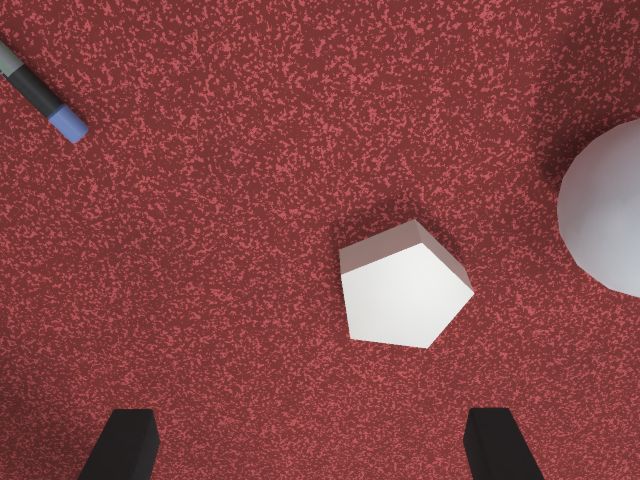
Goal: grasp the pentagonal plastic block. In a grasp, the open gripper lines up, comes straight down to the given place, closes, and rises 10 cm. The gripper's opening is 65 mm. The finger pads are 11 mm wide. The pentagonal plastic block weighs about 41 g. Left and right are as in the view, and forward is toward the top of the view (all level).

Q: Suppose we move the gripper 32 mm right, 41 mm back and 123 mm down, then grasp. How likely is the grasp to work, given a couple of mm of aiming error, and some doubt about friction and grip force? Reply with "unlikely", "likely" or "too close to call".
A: too close to call

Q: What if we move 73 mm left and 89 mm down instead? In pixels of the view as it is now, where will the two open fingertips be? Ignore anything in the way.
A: [4, 216] and [193, 215]

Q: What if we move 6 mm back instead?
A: [161, 444] and [462, 443]

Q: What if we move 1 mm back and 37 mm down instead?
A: [190, 316] and [433, 315]

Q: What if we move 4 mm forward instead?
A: [153, 414] and [468, 412]
